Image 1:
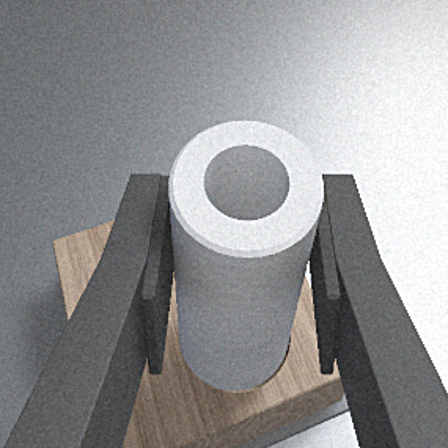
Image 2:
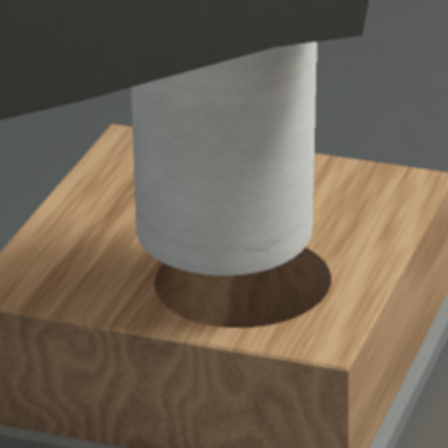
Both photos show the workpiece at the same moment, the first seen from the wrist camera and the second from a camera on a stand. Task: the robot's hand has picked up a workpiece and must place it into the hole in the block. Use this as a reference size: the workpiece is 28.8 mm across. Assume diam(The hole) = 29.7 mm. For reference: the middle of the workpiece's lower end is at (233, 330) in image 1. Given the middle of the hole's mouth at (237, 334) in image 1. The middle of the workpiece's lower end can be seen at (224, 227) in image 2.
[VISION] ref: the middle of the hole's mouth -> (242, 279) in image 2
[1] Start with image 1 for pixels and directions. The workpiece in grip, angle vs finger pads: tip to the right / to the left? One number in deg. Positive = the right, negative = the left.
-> -2.6

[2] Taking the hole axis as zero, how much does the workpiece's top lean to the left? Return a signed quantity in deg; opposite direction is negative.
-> -2.6

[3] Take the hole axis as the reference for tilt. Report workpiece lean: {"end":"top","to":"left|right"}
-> {"end":"top","to":"right"}

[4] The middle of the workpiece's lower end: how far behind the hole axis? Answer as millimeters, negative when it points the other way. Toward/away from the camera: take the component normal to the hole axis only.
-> -3.3

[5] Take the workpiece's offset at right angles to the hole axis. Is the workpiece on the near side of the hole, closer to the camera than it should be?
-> Yes
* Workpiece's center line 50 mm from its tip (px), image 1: (241, 240)
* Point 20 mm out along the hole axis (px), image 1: (236, 304)
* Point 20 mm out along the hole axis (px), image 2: (238, 174)
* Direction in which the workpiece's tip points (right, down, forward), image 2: [-0.03, 0.81, 0.59]
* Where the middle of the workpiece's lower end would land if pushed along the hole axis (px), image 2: (226, 286)
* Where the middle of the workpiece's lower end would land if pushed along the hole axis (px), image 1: (234, 346)
